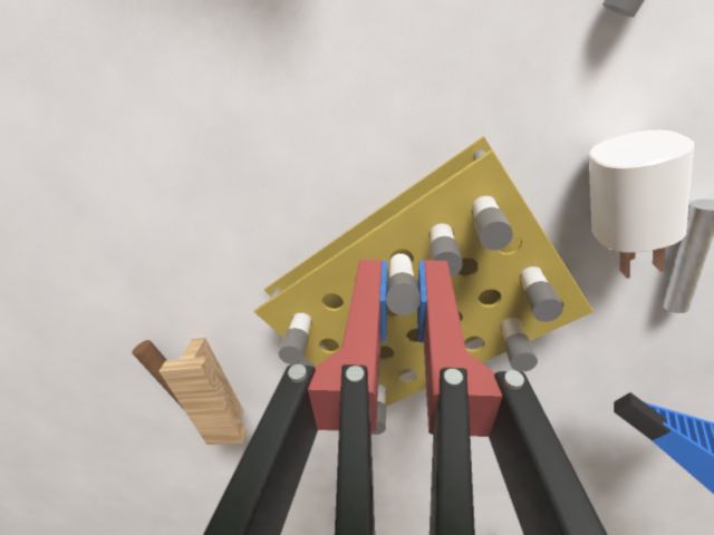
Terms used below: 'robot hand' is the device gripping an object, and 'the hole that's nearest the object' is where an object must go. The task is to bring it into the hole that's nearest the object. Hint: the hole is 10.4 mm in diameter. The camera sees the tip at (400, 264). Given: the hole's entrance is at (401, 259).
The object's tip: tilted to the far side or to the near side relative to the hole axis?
far side
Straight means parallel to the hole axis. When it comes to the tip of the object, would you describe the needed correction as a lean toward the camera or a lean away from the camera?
Toward
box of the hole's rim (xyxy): [390, 248, 413, 269]
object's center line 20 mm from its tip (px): (401, 278)
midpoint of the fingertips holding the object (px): (402, 282)
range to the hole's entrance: 17.7 cm
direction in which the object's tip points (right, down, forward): [0.05, -0.30, 0.95]
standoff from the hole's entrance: 3.8 mm
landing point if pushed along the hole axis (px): (400, 259)
